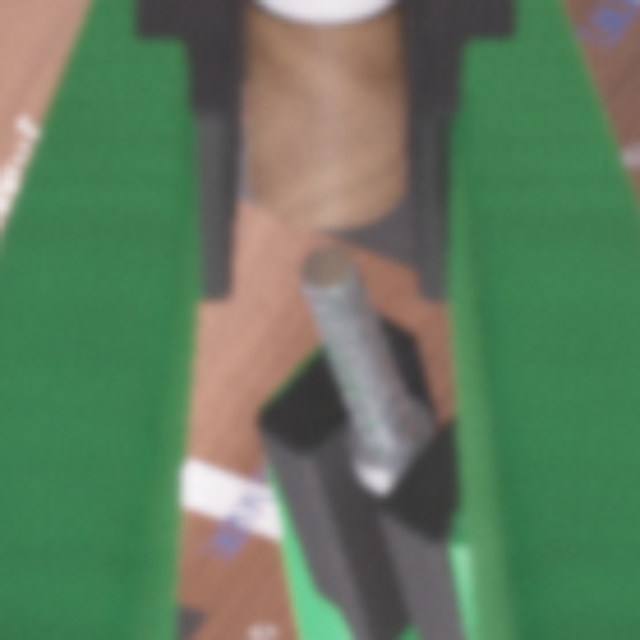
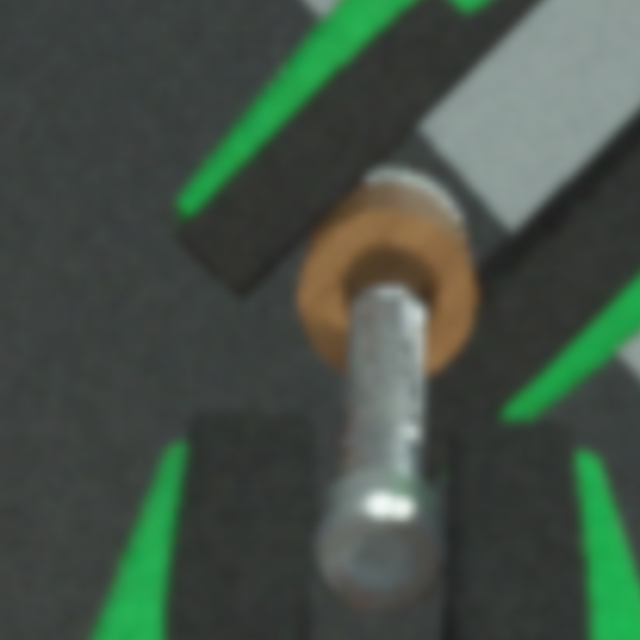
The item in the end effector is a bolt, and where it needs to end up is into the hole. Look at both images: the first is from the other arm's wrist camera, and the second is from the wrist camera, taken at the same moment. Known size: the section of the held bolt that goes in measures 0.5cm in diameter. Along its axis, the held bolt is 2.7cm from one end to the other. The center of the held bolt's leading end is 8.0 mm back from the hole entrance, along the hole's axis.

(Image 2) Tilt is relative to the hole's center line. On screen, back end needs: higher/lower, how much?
Higher, 20°
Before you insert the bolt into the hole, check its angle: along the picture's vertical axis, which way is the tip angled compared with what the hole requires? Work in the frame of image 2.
Up
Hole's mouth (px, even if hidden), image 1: (326, 184)
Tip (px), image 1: (326, 267)
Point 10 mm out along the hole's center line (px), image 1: (326, 288)
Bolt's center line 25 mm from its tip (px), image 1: (393, 442)
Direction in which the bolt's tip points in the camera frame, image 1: [-0.24, -0.76, -0.60]
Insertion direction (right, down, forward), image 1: [0.00, -0.92, -0.39]
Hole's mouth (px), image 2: (387, 297)
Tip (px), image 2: (386, 318)
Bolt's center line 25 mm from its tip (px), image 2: (380, 538)
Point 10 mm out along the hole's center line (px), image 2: (386, 322)
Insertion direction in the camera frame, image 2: [0.00, -0.17, 0.98]
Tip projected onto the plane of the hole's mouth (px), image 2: (386, 298)
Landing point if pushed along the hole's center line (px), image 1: (326, 183)
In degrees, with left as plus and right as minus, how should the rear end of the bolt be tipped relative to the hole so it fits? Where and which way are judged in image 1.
+14°
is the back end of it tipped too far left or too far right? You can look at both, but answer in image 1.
right
